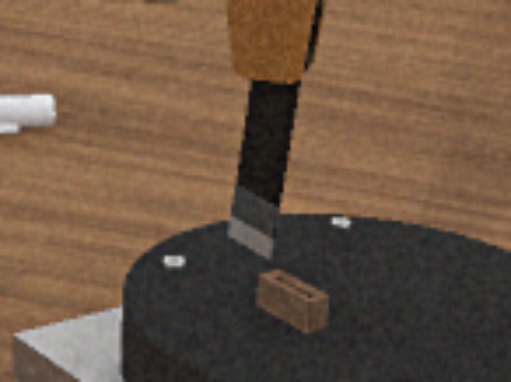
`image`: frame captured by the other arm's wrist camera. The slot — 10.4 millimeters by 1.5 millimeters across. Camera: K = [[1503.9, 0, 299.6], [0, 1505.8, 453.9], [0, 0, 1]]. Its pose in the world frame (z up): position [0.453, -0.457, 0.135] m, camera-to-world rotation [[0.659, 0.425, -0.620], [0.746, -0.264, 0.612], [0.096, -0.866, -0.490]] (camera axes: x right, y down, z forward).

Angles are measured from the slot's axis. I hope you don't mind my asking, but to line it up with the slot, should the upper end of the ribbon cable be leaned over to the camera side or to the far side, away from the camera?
Far side
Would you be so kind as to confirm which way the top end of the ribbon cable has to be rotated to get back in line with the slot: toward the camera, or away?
Away
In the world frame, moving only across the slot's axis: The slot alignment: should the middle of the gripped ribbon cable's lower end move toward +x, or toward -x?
-x
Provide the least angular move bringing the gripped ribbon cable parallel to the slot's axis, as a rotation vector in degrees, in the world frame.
[-2, -7, 0]
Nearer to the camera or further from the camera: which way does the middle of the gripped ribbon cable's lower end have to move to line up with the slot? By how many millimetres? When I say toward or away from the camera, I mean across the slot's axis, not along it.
11 mm further
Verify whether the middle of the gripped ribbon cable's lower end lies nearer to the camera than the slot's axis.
yes
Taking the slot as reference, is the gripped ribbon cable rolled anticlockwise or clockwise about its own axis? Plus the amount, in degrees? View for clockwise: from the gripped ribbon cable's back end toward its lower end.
Hard to tell from this view: somewhere between 16° clockwise and 13° anticlockwise. I'd look again from closer, or from another side.
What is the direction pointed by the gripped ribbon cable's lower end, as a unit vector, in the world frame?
[-0.13, 0.03, -0.99]
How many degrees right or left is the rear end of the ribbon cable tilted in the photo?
4° right.
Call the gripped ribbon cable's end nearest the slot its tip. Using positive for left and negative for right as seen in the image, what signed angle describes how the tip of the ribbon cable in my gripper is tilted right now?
4°
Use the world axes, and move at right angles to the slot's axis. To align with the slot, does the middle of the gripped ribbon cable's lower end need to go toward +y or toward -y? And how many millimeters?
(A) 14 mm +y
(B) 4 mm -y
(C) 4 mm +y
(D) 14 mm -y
A
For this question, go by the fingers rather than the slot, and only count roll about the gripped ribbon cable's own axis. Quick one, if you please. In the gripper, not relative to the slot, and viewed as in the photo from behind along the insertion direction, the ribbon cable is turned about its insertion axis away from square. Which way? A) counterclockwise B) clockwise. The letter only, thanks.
B
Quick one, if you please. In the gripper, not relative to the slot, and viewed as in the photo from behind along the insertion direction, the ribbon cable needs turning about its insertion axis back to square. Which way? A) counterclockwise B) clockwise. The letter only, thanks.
A
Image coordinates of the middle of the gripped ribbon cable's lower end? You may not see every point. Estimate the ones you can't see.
[249, 246]
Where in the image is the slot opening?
[294, 285]
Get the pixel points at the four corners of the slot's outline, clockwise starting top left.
[272, 276], [278, 275], [315, 295], [309, 296]
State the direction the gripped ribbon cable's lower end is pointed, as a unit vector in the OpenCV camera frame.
[-0.16, 0.80, 0.58]
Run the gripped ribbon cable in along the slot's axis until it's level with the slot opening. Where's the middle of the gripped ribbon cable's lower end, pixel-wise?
[244, 304]
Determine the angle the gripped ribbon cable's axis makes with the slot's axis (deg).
7
